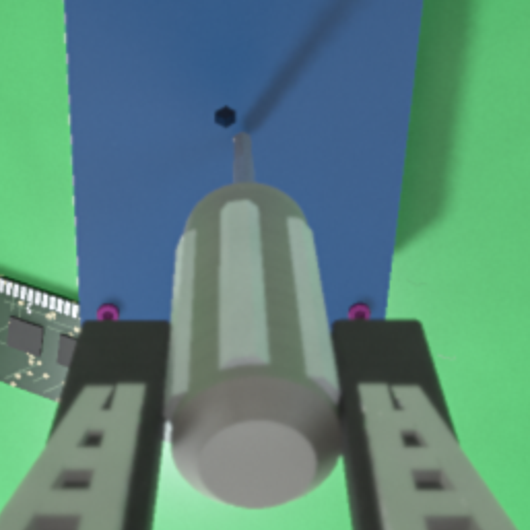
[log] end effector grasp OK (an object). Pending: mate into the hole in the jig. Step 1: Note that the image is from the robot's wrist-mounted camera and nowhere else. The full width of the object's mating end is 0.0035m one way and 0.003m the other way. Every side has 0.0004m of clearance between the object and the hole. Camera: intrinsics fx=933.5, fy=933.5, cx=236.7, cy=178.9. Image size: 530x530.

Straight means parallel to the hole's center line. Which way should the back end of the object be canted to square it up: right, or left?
It should be canted right.
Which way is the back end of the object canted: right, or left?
It's canted left.
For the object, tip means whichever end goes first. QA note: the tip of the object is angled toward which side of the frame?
Right
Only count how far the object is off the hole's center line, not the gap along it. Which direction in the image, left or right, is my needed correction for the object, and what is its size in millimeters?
Left, 2 mm
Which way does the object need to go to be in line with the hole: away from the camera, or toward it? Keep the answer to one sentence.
It needs to go toward the camera.
